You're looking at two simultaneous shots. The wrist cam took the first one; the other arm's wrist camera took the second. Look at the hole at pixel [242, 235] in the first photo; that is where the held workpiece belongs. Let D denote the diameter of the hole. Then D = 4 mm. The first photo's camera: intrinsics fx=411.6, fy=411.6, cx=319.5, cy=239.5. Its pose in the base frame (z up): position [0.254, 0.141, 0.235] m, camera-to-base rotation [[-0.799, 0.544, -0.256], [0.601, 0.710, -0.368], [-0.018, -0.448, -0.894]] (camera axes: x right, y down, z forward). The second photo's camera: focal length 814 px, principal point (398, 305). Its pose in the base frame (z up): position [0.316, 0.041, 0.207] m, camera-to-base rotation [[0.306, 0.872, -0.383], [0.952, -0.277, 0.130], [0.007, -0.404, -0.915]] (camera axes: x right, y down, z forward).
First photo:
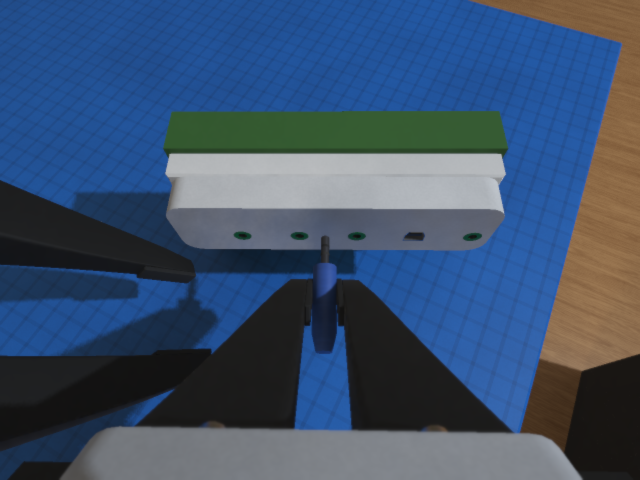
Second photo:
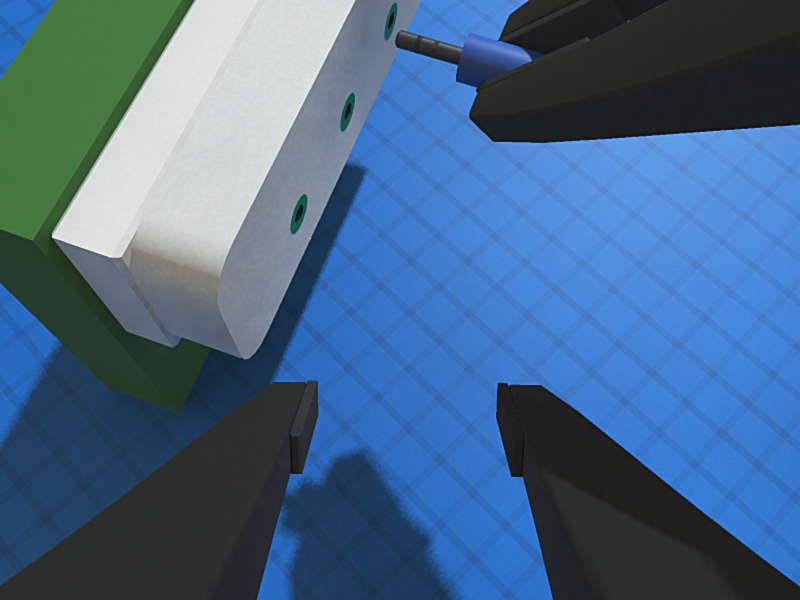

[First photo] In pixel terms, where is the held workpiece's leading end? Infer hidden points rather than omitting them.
(325, 236)
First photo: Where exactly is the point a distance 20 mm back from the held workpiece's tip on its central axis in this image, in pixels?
(324, 281)
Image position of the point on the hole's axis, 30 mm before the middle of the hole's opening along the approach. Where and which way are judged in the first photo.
(235, 298)
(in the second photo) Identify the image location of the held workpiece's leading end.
(397, 38)
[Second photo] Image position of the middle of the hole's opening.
(298, 214)
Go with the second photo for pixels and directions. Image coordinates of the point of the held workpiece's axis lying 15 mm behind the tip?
(468, 58)
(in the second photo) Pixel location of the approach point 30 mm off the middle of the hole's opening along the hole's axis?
(443, 261)
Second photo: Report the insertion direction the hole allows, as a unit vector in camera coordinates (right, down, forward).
[-0.94, -0.32, 0.13]
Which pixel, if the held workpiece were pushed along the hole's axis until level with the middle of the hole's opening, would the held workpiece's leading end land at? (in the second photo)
(366, 29)
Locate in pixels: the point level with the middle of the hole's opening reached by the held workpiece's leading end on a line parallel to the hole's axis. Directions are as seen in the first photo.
(325, 223)
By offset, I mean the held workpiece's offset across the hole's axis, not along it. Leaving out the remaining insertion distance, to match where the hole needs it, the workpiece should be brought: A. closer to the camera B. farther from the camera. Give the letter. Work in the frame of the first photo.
B
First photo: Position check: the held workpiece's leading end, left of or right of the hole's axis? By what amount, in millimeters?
36.2 mm right
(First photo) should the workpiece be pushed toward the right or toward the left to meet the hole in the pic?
toward the left
